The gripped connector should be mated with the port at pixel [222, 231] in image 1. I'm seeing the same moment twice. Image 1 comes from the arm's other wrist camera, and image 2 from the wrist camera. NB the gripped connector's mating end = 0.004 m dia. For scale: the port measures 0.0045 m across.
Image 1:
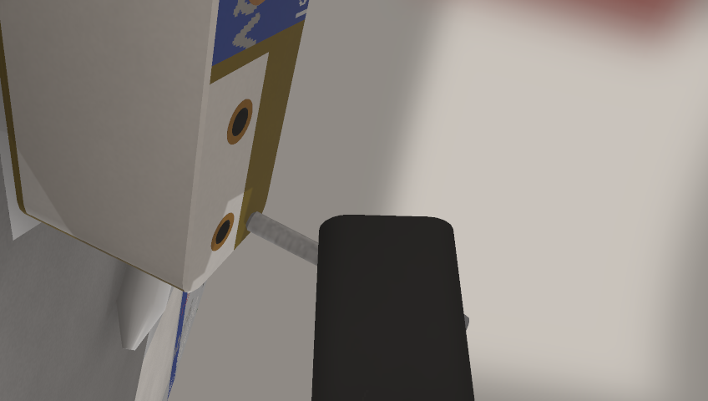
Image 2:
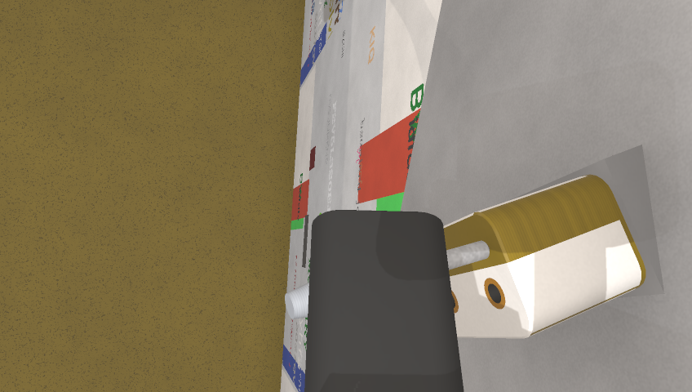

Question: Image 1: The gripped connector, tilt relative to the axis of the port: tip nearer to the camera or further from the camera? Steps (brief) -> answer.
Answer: Tip at [249, 219]
10 mm back along its center line: [296, 243]
If it were straight, that would be at [296, 241]
The difference has a component of 1.2 px further from the camera
At about 1.06 px/mm, that's 1.2 / 1.06 = 1.1 mm
Its back end leans asin(1.1 / 10) = 6° that way, so its tip points nearer to the camera
Final answer: Nearer
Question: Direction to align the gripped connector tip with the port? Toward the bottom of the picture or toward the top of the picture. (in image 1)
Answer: Down
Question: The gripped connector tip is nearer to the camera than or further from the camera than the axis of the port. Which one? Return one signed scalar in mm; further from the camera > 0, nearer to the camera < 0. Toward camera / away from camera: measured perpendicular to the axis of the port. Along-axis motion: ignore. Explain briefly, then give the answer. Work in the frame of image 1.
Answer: Image 1: tip at [249, 219], port at [222, 231]
Image 2: tip at [485, 249], port at [494, 293]
Let g be the gap along the axis, d the offset away from image 1's camera, and s the offset downward in image 1
s ≈ -4.0 mm
In image 1 it looks 3.4 mm out along the axis: 0.95 g + 0.32 d + 0.01 s = 3.4
In image 2 it looks -2.2 mm out along the axis: 0.86 g - 0.39 d - 0.32 s = -2.2
Solving: g = 0.4 mm, d = 9.7 mm
Final answer: 9.7
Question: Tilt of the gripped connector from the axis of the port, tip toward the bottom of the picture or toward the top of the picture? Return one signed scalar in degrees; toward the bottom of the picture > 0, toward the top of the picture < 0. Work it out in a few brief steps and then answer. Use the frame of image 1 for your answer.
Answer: Tip at [249, 219]
10 mm back along its center line: [296, 243]
If it were straight, that would be at [296, 241]
The difference has a component of 2.1 px toward the bottom of the picture
At about 5.37 px/mm, that's 2.1 / 5.37 = 0.4 mm
Its back end leans asin(0.4 / 10) = 2° that way, so its tip points toward the top of the picture
Final answer: -2
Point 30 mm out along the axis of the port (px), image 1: [384, 307]
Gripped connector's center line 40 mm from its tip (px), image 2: [315, 298]
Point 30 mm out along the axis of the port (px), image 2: [372, 342]
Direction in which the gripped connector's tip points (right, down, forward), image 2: [0.89, -0.18, 0.41]
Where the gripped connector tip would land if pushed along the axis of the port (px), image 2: [486, 248]
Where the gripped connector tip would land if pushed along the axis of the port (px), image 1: [248, 218]
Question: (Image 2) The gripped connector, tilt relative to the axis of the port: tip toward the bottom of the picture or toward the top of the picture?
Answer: Down
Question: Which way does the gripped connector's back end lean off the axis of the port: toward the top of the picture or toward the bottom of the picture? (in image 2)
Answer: Up
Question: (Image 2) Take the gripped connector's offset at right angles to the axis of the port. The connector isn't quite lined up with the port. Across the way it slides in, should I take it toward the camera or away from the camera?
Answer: away
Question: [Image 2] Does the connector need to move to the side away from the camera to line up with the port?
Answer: Yes
